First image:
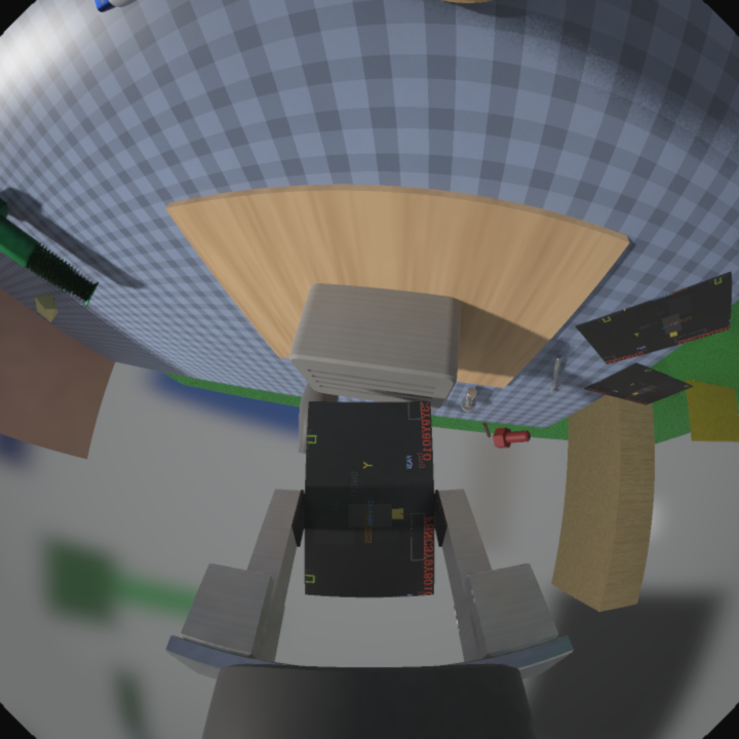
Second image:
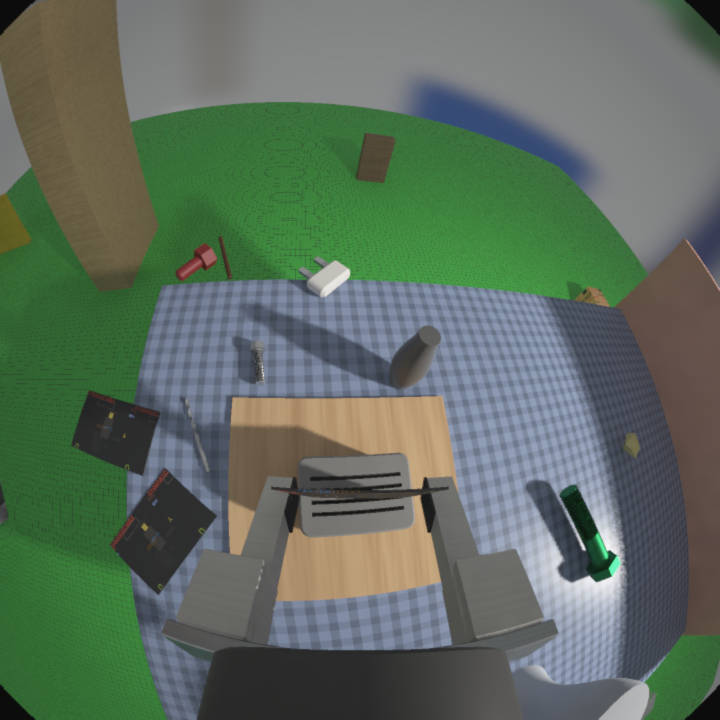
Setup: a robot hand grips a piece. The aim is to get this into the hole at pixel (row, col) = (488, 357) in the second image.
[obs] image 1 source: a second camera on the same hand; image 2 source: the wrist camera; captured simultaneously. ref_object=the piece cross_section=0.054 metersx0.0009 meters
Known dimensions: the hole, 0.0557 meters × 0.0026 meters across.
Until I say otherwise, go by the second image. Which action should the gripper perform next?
Swing the piece's tail end 10° right, pivoting on its leading end. Turn it 5° counterclockwise, as seen from its tail end. Shift the piece 5.8 mm up in the image. Then slide it straight in.
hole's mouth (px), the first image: [372, 389]
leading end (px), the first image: [369, 401]
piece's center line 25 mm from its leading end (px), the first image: [369, 458]
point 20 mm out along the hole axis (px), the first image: [365, 431]
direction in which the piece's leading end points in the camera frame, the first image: [0.00, -0.93, 0.37]
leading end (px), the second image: [360, 497]
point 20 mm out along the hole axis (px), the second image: [363, 486]
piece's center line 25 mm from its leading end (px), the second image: [360, 496]
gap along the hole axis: 7.6 mm
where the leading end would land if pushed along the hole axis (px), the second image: [357, 498]
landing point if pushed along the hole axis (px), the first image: [372, 385]
